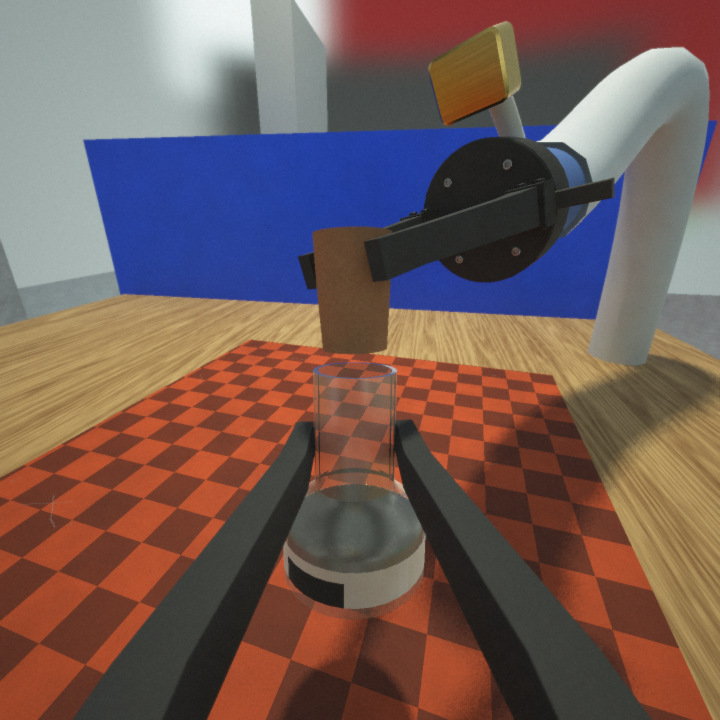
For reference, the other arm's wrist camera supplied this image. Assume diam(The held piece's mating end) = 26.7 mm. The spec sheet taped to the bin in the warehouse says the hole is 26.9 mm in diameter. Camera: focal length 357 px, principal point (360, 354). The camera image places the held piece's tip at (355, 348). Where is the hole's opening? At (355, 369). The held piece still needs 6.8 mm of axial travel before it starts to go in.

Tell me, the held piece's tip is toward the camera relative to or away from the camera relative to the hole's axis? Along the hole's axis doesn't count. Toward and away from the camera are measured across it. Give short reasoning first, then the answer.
Leading end at (355, 348), hole at (355, 369)
Gap along the axis ≈ 6.8 mm
Pushed straight in, it lands at (354, 366)
Its miss has a component of 3.5 px away from the camera
Scale that way ≈ 0.52 px/mm
Offset = 3.5 / 0.52 = 6.7 mm
Answer: away
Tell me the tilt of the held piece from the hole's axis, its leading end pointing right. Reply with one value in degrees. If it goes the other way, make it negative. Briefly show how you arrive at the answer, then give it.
Leading end at (355, 348)
30 mm back along its center line: (353, 266)
If it were straight, that would be at (355, 266)
The difference has a component of 2.3 px left
At about 2.76 px/mm, that's 2.3 / 2.76 = 0.8 mm
Its rear end leans asin(0.8 / 30) = 2° that way, so its leading end points right
Answer: 2
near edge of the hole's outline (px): (355, 377)
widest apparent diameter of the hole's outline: 74 px
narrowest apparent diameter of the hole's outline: 15 px
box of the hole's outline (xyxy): [317, 363, 392, 377]
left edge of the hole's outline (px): (317, 369)
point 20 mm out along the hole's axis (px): (355, 314)
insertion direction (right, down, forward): [-0.01, 0.99, 0.15]
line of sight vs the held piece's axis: 80°
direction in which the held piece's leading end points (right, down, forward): [0.02, 0.98, 0.18]
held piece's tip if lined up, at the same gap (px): (355, 350)
